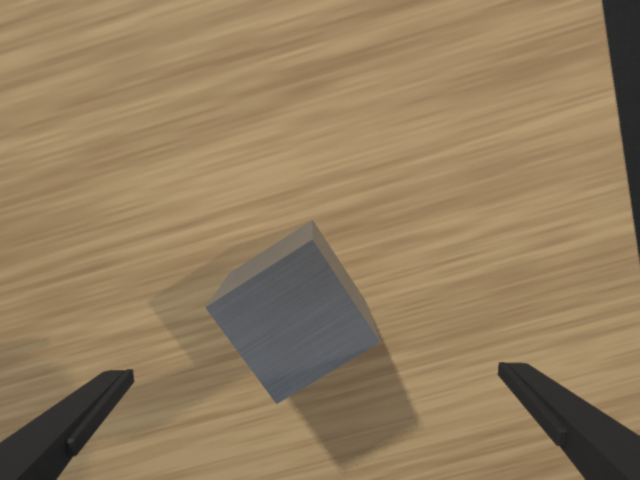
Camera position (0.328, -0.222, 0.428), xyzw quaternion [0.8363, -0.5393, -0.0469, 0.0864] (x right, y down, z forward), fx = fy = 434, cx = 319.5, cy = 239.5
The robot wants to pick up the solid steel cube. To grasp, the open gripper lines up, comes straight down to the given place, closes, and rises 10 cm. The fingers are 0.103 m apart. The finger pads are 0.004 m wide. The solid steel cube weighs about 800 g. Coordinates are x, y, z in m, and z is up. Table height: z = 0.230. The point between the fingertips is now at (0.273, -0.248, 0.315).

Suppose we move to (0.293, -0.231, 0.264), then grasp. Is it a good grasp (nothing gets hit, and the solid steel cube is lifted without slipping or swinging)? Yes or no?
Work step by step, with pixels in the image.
Open fingertips: (164, 250) and (430, 246)
Their height above the table: 0.034 m
Way in: clear.
The fingers overlap it by 0.013 m from their tips.
They meet a corner or a slope.
That's too steep for friction to hold.
Answer: No

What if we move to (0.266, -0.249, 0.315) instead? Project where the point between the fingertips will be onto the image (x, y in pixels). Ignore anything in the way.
(309, 394)

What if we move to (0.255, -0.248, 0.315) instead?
(291, 423)

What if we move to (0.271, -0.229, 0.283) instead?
(265, 311)

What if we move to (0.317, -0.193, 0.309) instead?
(196, 147)

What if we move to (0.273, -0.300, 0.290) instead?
(451, 392)

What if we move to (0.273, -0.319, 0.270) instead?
(476, 382)

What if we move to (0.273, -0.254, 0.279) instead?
(330, 329)
